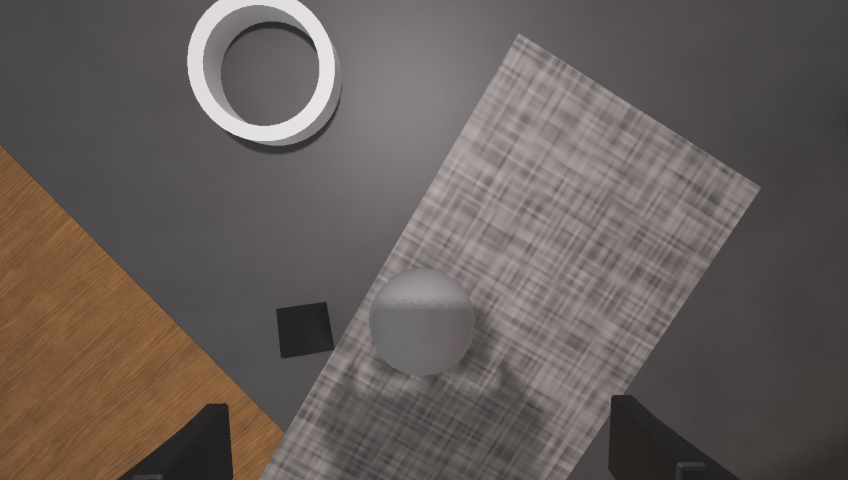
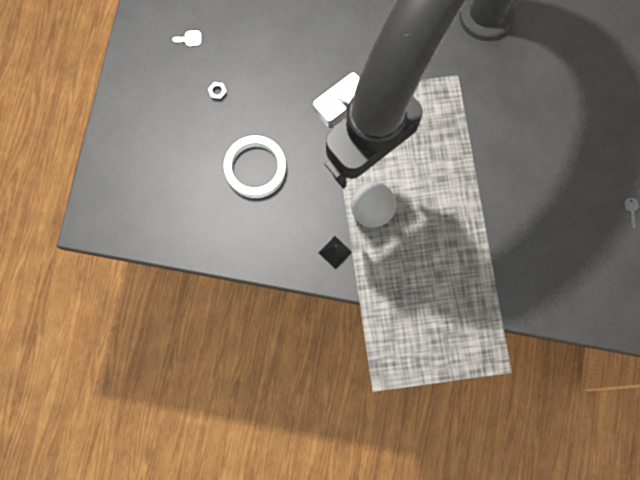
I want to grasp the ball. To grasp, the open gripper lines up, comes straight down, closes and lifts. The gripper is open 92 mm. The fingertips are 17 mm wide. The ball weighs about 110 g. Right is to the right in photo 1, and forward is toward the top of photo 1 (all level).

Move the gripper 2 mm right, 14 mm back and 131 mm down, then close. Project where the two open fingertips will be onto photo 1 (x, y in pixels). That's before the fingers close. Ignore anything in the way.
(342, 323) and (501, 320)

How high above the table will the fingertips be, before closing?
74 mm

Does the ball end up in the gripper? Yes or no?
No

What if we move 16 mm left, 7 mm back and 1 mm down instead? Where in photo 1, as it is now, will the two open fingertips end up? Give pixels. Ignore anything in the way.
(168, 465) and (541, 456)
